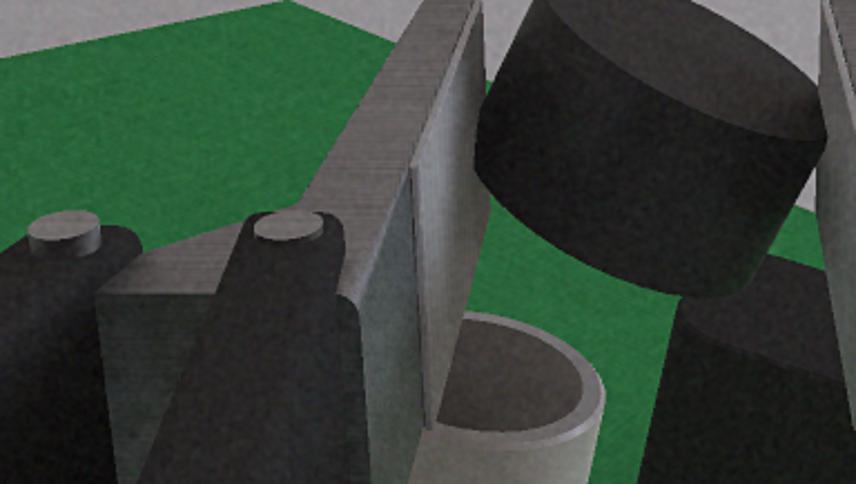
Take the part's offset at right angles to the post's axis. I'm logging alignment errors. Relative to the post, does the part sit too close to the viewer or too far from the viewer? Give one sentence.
It sits too far from the viewer.
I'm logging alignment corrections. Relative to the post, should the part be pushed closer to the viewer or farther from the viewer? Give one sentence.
It should be pushed closer to the viewer.
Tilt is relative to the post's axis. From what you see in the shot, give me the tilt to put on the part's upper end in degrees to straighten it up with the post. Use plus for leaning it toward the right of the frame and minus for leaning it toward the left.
-14°
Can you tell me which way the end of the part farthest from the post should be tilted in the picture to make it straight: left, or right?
Left
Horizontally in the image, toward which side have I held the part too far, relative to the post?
The right.
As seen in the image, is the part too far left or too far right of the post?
Too far right
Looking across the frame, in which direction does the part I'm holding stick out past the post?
To the right.
